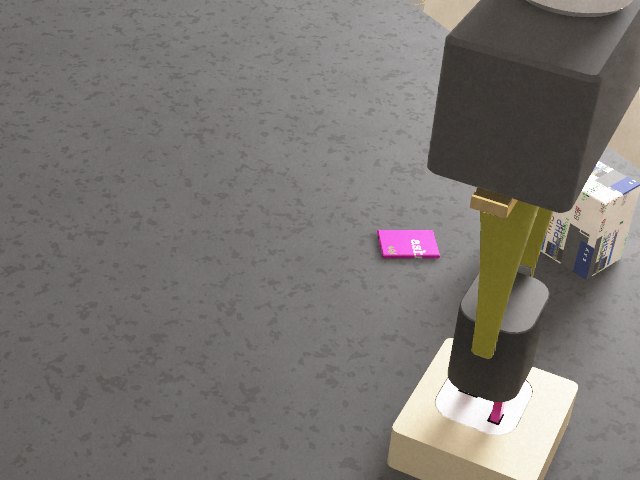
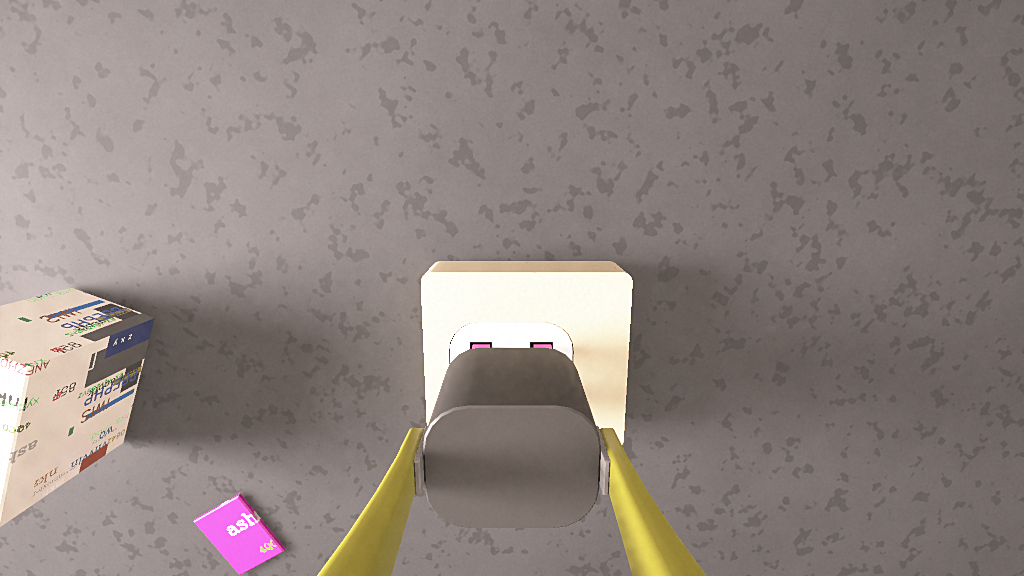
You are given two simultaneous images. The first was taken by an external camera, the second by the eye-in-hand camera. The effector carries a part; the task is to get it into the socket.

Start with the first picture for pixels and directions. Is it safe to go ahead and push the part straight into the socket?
Yes. It's lined up and straight, so guide it straight in.
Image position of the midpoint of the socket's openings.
(484, 396)
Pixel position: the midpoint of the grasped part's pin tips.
(484, 396)
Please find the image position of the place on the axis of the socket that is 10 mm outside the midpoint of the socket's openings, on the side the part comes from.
(487, 380)
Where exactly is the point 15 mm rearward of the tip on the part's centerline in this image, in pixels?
(489, 373)
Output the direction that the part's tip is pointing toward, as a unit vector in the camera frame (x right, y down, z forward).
[-0.07, 0.80, 0.59]
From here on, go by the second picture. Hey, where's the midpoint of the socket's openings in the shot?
(511, 374)
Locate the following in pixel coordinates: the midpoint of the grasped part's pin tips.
(511, 373)
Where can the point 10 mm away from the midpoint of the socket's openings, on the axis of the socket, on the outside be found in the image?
(511, 385)
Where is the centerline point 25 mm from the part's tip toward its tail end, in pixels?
(511, 404)
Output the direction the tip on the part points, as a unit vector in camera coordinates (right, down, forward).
[0.00, -0.22, 0.97]
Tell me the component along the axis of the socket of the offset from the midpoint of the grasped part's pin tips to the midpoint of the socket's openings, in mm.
0.2
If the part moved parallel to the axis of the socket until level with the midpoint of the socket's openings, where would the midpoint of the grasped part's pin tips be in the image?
(511, 373)
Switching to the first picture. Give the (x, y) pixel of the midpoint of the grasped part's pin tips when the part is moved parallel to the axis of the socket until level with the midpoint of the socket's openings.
(484, 396)
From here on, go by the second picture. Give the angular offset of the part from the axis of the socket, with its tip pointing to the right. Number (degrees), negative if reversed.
0
